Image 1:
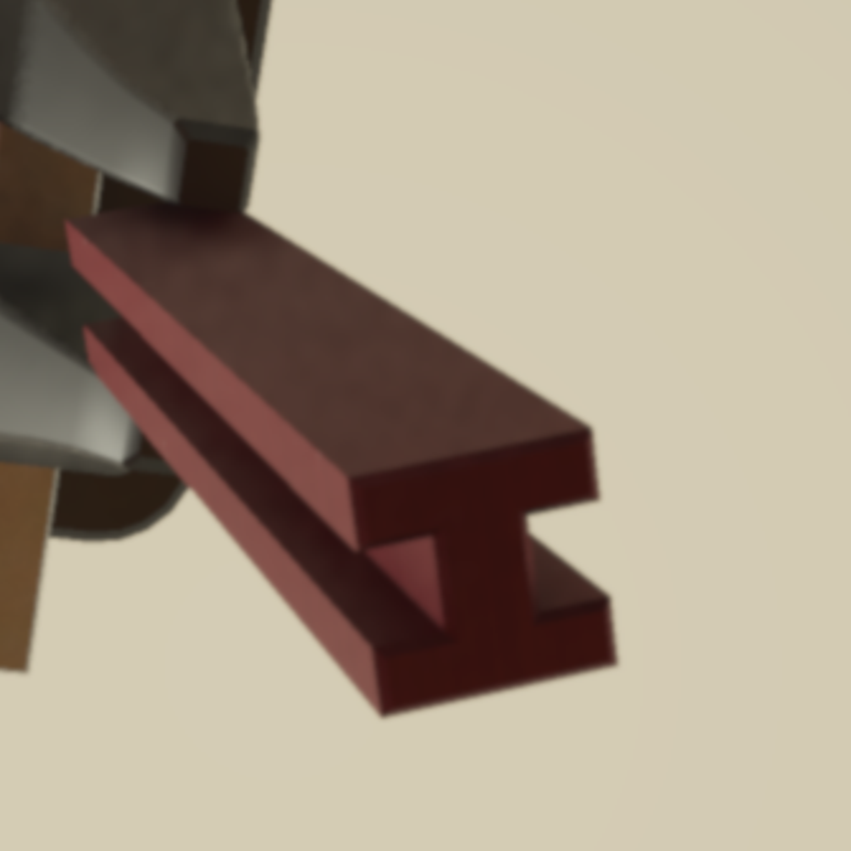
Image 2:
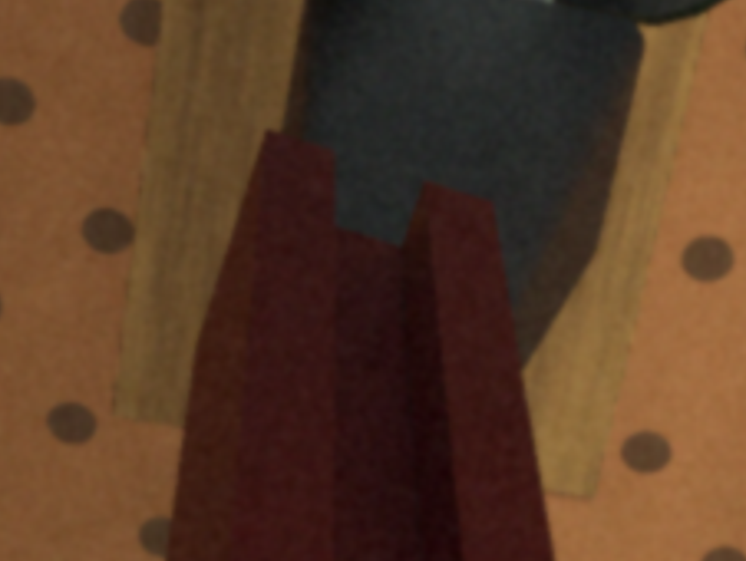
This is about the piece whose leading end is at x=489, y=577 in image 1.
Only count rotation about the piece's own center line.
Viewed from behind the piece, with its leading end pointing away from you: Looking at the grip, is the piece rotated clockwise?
yes
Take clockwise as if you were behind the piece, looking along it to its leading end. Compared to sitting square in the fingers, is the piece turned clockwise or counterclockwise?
clockwise
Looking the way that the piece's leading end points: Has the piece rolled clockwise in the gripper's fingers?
yes
